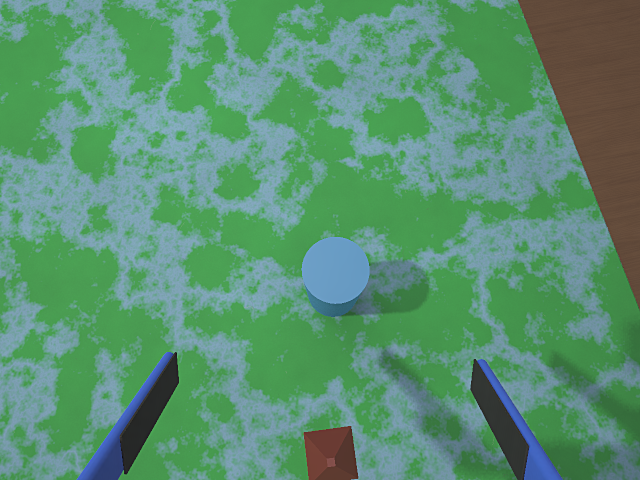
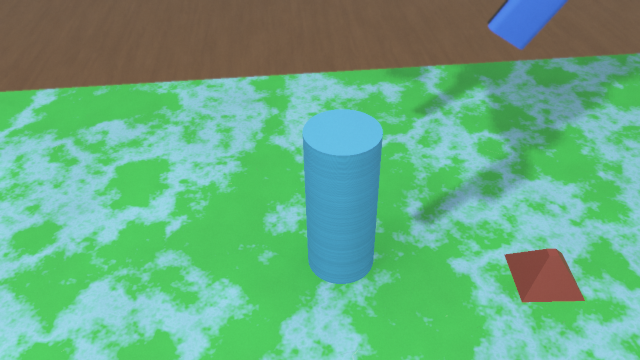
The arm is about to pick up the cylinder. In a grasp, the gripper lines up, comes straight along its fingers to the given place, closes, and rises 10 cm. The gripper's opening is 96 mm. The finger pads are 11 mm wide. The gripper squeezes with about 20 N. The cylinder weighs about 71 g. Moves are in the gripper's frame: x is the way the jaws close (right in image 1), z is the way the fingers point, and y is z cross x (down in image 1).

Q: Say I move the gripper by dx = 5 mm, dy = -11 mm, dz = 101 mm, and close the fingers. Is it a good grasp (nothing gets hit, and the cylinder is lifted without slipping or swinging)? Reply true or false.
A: true
